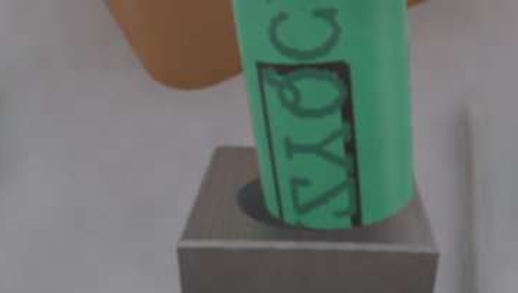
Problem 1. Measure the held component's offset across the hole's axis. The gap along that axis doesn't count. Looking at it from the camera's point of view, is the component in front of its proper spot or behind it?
front

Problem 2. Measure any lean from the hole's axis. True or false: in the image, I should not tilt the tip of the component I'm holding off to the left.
False

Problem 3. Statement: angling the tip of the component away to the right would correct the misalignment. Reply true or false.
false

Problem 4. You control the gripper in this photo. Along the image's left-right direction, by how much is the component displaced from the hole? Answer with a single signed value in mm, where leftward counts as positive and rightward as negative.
-4.4 mm

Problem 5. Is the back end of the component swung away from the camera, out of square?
No

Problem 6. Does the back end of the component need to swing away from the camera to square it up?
Yes

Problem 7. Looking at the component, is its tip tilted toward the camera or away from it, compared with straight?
away
